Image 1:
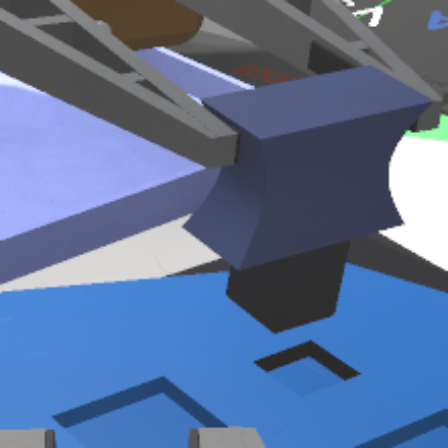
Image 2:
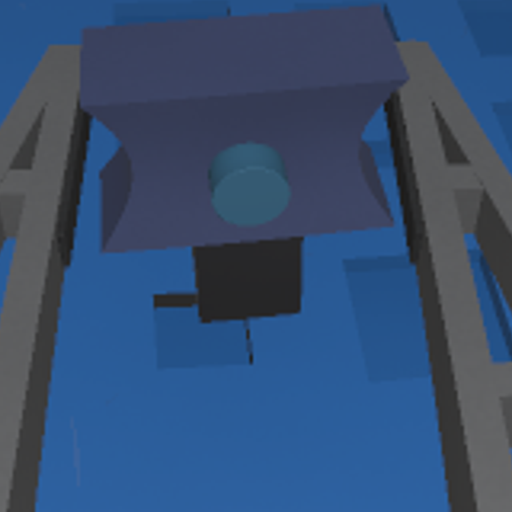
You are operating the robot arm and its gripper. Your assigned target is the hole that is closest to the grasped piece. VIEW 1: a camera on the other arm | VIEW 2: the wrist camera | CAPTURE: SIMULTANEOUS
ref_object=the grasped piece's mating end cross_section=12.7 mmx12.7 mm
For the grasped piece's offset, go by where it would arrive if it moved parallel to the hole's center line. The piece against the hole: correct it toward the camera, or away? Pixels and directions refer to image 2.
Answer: away
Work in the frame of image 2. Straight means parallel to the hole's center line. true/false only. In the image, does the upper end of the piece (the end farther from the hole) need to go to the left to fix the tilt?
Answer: false
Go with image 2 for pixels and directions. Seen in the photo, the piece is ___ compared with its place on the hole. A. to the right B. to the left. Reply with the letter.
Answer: A
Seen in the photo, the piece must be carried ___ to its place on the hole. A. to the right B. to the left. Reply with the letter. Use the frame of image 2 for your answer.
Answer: B
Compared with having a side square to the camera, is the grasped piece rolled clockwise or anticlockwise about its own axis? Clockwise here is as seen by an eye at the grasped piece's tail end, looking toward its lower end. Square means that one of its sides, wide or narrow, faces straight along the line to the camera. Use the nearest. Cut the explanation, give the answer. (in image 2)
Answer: Anticlockwise
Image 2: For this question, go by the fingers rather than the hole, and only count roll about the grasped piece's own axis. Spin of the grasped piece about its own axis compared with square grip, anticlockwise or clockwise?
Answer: Anticlockwise
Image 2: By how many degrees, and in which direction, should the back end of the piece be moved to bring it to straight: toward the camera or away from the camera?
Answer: 4°, toward the camera
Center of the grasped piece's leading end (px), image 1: (279, 306)
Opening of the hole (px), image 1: (306, 367)
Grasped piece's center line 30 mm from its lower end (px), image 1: (311, 140)
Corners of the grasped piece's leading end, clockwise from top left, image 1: (228, 297), (284, 281), (331, 316), (274, 334)
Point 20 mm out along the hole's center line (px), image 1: (316, 263)
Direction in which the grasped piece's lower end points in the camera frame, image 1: [-0.10, 0.82, 0.56]
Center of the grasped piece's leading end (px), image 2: (244, 283)
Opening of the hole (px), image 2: (201, 328)
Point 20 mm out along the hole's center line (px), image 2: (204, 235)
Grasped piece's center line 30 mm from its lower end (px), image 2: (240, 102)
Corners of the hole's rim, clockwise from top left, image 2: (152, 294), (243, 289), (253, 363), (157, 369)
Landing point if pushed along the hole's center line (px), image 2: (240, 338)
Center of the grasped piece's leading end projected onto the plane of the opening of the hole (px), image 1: (274, 371)
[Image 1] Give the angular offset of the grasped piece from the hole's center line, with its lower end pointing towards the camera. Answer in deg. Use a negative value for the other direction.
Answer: -1
